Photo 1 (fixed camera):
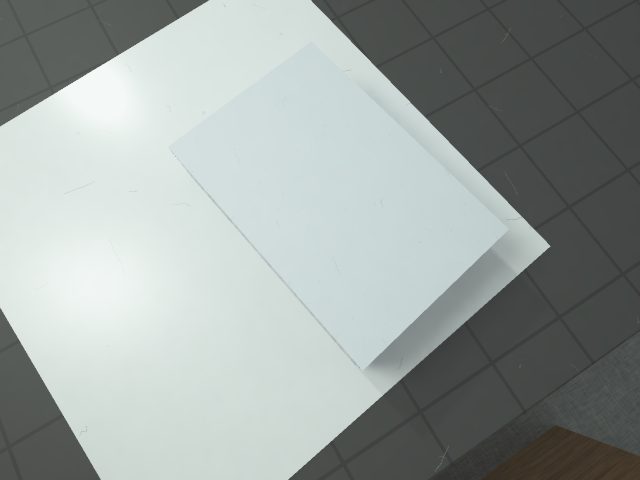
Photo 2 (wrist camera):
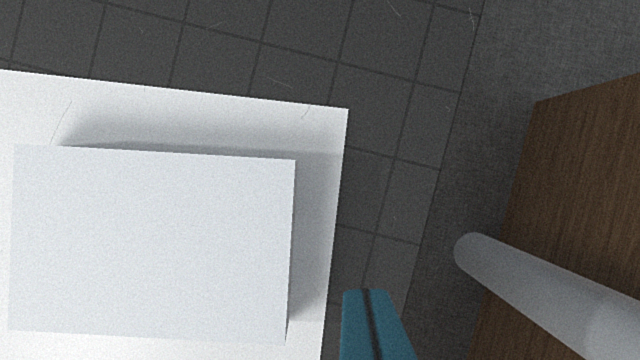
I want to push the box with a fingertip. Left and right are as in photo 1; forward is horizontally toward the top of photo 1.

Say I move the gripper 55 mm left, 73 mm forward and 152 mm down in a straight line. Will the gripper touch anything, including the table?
No.
